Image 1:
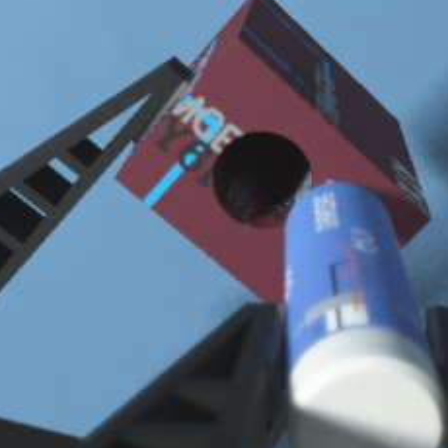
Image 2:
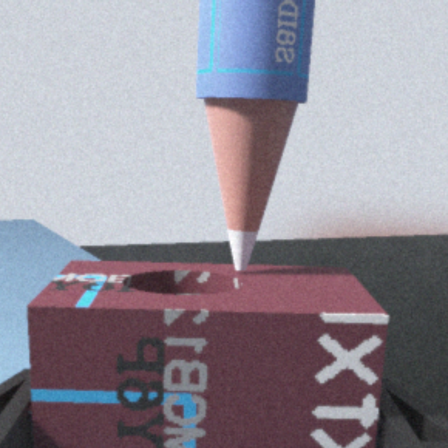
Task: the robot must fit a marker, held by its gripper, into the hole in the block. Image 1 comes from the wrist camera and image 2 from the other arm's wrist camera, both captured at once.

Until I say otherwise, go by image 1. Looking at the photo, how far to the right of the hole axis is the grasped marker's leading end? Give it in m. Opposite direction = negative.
0.0126
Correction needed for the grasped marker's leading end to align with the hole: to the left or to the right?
Left
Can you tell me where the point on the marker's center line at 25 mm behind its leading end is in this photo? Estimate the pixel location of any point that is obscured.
[338, 230]
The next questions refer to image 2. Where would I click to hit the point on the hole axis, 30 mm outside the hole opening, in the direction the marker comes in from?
[185, 75]
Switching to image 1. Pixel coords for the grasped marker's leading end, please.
[330, 184]
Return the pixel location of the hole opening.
[262, 181]
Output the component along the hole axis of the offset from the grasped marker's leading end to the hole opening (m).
0.0006
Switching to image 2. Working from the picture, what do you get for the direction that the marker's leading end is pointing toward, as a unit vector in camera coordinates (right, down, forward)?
[-0.04, 0.95, 0.32]
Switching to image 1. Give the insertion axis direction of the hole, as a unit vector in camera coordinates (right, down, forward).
[-0.05, -0.44, 0.90]
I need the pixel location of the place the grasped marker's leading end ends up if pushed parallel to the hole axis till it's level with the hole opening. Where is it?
[330, 183]
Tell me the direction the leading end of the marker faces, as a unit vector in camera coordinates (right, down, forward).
[-0.08, -0.44, 0.89]
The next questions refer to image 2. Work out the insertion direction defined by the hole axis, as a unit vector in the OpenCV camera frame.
[-0.02, 0.94, 0.34]
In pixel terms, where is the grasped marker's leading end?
[240, 269]
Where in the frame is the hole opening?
[181, 281]
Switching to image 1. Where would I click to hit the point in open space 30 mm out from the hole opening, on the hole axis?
[254, 237]
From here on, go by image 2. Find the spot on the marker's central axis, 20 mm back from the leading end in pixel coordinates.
[248, 143]
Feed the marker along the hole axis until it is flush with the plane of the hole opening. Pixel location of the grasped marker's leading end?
[240, 273]
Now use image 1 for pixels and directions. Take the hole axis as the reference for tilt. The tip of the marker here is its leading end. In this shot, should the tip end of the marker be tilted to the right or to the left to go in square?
It should be tilted to the right.
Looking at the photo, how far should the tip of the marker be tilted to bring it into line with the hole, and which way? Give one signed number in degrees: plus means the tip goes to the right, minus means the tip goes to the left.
1.6°
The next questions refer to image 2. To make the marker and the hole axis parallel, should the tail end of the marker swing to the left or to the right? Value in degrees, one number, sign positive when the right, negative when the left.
-1.2
